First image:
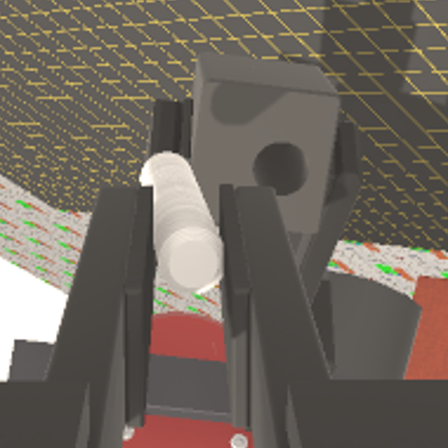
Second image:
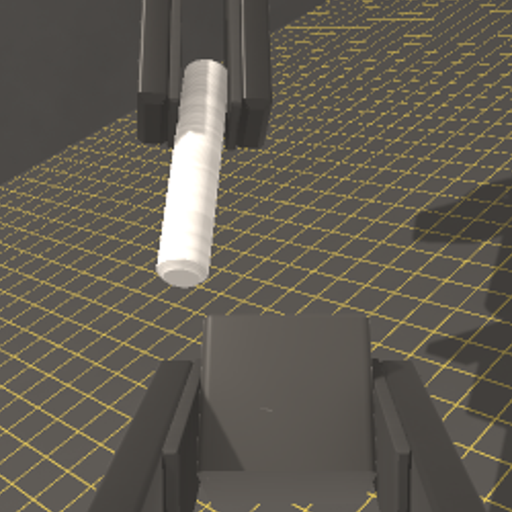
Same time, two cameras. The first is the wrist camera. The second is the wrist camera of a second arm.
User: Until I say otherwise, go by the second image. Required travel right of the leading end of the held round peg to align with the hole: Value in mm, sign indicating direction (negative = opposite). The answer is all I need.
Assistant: 24.2
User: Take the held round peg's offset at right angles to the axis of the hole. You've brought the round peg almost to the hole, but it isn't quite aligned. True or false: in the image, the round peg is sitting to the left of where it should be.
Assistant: True
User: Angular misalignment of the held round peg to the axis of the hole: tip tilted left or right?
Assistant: left
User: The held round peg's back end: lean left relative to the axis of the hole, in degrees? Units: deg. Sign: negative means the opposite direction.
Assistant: -3.0
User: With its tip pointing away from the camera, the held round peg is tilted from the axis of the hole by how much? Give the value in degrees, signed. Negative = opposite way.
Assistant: -5.2
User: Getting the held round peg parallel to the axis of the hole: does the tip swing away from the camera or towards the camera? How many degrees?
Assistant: away, 5.2 degrees
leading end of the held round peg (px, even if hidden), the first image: (165, 175)
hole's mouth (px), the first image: (280, 169)
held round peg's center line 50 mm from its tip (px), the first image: (191, 257)
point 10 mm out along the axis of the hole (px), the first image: (287, 185)
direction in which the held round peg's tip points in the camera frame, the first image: [-0.08, -0.12, 0.99]
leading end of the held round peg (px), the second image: (181, 278)
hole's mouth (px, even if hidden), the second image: (308, 339)
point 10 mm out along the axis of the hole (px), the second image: (308, 289)
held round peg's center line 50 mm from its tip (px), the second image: (206, 80)
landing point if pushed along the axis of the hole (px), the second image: (178, 339)
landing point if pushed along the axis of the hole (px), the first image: (165, 156)
